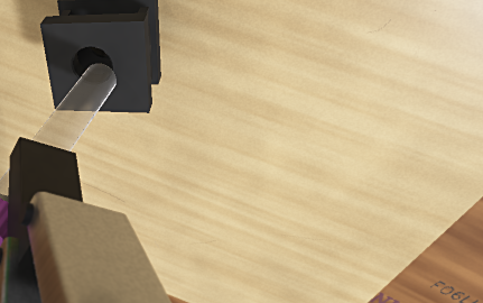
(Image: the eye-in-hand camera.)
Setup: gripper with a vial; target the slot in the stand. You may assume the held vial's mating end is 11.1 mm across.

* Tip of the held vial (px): (101, 76)
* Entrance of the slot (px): (91, 65)
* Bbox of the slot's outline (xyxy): [72, 47, 111, 83]
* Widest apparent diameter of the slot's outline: 40 px
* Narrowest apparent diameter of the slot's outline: 34 px
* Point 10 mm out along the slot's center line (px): (84, 80)
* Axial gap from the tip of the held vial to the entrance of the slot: 3 mm
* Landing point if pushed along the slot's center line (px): (103, 72)
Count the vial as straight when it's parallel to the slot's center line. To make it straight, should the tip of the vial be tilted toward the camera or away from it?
The tip should be tilted 4° away from the camera.
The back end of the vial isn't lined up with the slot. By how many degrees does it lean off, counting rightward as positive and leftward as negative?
-6°
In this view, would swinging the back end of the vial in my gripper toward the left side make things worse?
Yes
